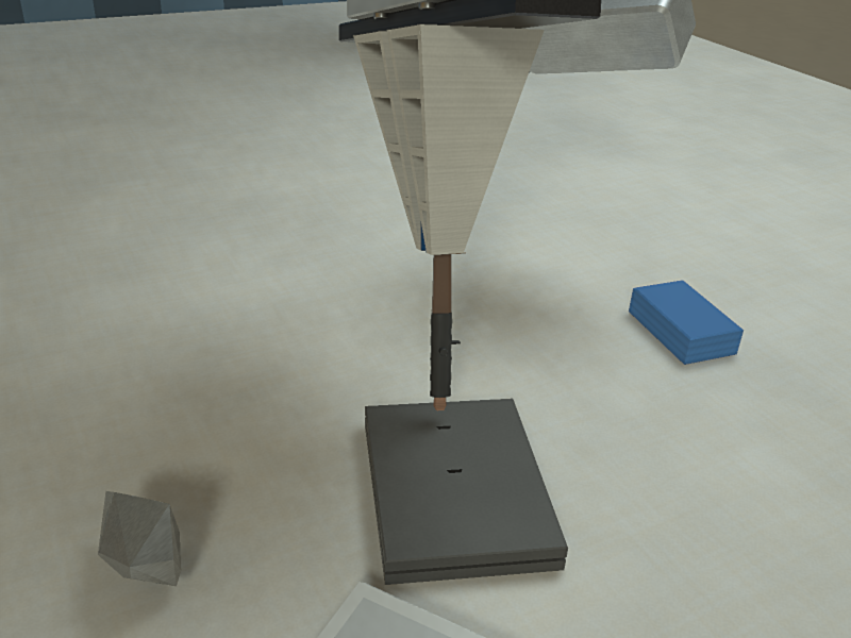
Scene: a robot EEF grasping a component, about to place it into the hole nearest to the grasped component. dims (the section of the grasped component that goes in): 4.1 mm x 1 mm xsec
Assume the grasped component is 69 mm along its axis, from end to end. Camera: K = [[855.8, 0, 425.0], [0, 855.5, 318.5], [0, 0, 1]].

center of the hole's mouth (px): [444, 427]
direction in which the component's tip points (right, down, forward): [-0.01, 0.97, 0.26]
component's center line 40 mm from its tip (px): [441, 287]
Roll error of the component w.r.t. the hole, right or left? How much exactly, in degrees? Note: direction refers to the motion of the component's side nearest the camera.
Hard to tell from this view: probably between 11° left and 20° right. A closer look or another angle would help.
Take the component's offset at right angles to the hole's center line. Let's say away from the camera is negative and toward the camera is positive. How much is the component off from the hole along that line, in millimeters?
-3 mm
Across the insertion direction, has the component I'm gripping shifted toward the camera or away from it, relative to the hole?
It has shifted away from the camera.
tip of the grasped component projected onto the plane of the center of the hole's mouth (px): [439, 421]
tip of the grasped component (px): [440, 410]
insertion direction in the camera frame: [-0.04, 0.85, 0.53]
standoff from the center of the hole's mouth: 5 mm
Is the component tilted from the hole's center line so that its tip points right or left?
right
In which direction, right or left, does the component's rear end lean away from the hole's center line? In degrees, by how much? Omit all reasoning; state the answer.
left, 3°
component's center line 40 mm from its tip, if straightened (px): [447, 302]
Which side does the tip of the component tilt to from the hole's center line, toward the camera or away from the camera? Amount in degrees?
toward, 17°
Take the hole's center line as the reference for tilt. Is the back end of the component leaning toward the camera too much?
No
